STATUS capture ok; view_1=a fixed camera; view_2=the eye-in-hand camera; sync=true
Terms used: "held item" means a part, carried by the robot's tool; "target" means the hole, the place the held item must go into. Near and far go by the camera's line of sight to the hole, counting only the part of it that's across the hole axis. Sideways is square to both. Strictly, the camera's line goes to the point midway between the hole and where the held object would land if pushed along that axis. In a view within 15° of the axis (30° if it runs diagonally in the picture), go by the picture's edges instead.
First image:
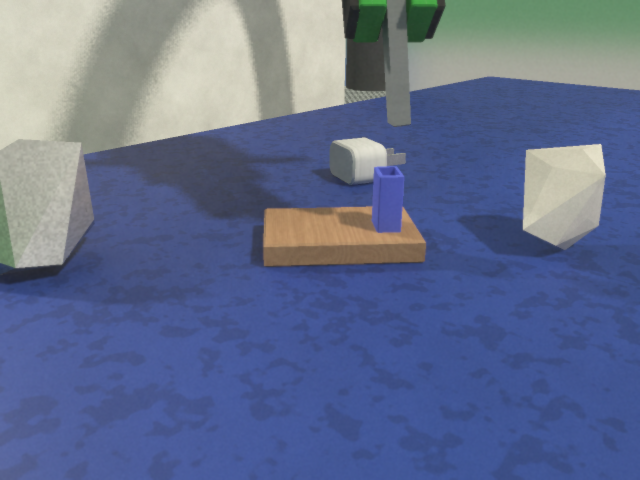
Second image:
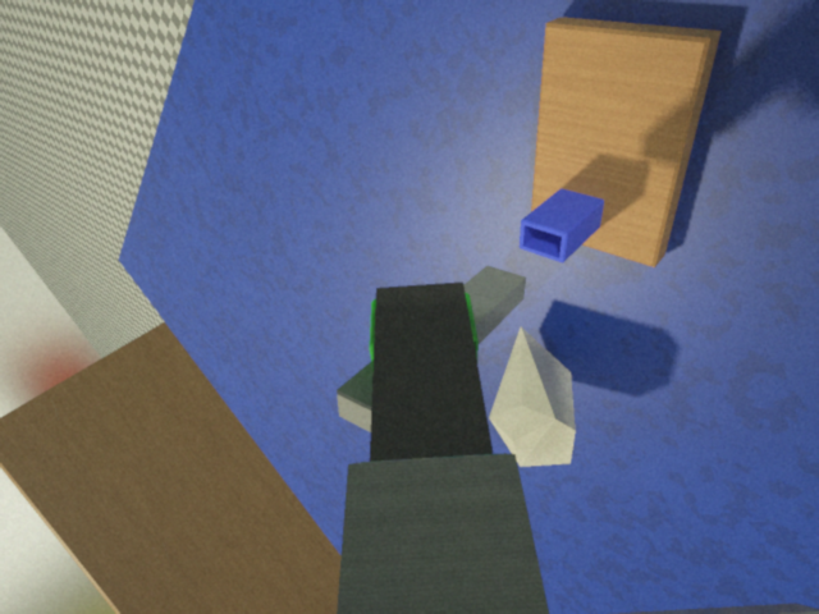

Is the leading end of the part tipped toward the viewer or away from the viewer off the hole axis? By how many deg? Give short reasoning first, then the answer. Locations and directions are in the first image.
If it were straight, the part would be seen about 79° from end-on
It's seen about 82° from end-on
Its back end leans 82 - 79 = 3° away from the viewer, so its leading end points toward the viewer
Answer: toward, 3 degrees
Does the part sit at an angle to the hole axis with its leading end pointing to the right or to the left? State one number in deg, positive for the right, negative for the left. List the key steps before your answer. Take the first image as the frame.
Leading end at (399, 124)
30 mm back along its center line: (395, 43)
If it were straight, that would be at (403, 43)
The difference has a component of 8.8 px to the left
At about 2.71 px/mm, that's 8.8 / 2.71 = 3.2 mm
Its back end leans asin(3.2 / 30) = 6° that way, so its leading end points to the right
Answer: +6
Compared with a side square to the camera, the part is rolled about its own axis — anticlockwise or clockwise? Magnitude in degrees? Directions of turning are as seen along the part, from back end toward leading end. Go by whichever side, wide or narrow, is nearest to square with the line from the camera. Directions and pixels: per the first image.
anticlockwise, 12 degrees
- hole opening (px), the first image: (388, 171)
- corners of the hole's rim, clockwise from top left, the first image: (377, 167), (394, 167), (400, 175), (382, 175)
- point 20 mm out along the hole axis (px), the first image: (391, 121)
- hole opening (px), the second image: (541, 241)
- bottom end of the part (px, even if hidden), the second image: (506, 281)
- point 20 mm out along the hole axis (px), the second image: (504, 274)
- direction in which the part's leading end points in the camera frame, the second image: [0.57, -0.45, 0.69]
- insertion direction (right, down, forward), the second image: [0.63, -0.50, 0.59]
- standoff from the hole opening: 18.8 mm
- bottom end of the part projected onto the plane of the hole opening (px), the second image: (540, 250)
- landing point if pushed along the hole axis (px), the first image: (396, 171)
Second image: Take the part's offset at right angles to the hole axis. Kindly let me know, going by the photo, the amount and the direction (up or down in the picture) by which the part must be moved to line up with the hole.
Up, 1.7 mm
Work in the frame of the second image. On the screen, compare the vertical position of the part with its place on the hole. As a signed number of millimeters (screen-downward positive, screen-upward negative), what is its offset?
+1.7 mm
